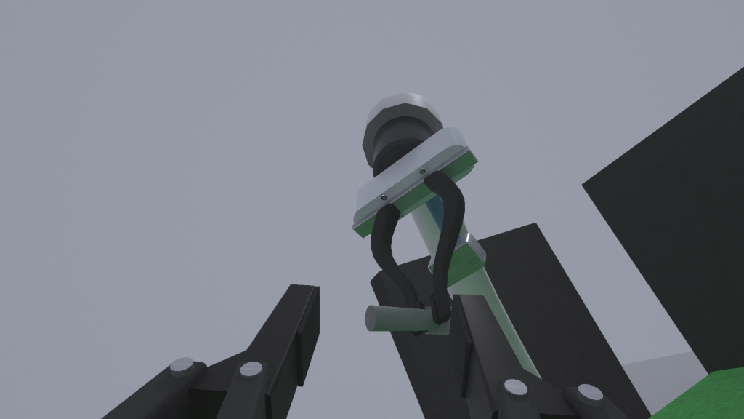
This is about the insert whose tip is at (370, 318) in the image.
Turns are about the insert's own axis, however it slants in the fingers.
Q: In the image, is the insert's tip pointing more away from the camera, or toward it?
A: Toward
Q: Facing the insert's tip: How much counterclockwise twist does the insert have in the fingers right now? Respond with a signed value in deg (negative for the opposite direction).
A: -25
